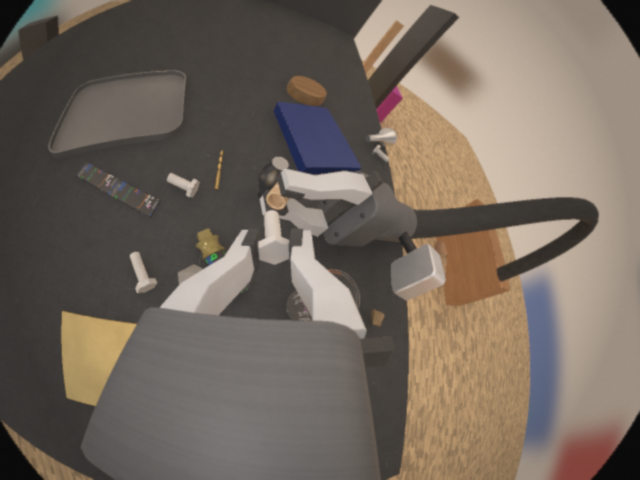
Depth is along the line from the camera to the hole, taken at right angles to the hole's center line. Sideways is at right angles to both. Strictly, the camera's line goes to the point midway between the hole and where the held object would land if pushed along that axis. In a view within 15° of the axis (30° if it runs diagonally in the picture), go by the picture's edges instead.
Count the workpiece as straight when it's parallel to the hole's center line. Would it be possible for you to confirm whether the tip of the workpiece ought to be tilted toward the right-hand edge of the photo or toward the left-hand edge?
It ought to be tilted toward the right-hand edge.

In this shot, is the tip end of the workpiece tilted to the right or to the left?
It's tilted to the left.

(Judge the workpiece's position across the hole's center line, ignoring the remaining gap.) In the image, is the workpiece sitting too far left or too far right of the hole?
Right

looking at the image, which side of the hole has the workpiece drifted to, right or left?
right
